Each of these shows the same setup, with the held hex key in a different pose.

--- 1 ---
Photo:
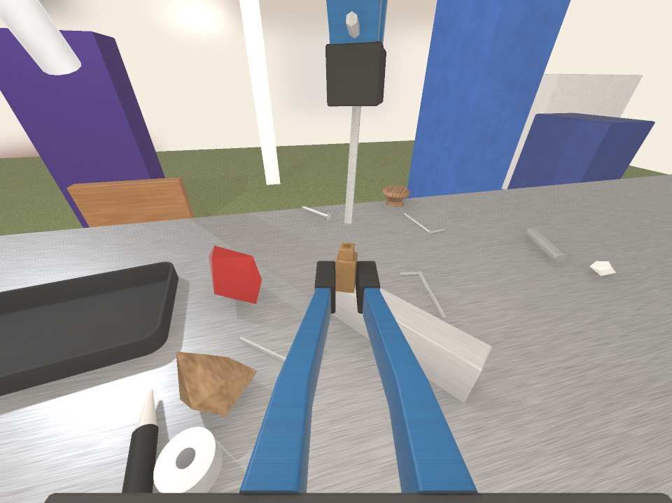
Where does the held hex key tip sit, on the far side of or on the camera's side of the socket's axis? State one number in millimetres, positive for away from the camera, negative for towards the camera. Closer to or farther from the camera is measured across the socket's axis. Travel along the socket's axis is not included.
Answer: 0.2
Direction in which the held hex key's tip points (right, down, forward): [-0.06, 0.96, 0.29]
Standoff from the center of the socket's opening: 11.2 mm

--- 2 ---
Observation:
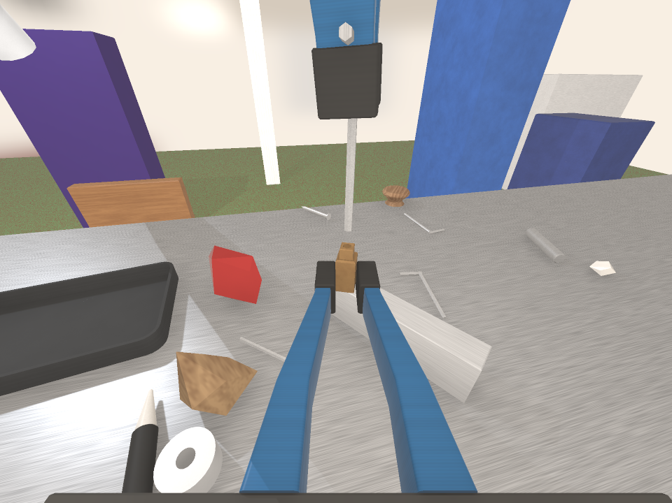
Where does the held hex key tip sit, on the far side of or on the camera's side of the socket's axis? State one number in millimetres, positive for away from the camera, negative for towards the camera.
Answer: -1.5
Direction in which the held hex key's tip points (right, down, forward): [-0.01, 0.87, 0.49]
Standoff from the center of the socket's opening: 8.7 mm

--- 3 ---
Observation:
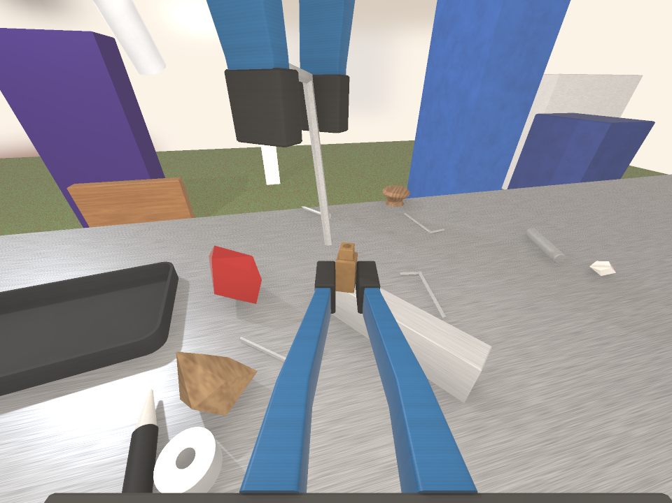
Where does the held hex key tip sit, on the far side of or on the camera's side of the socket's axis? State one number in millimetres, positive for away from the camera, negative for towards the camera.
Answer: -1.5
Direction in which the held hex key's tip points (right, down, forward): [0.10, 0.88, 0.47]
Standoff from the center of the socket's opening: 1.6 mm
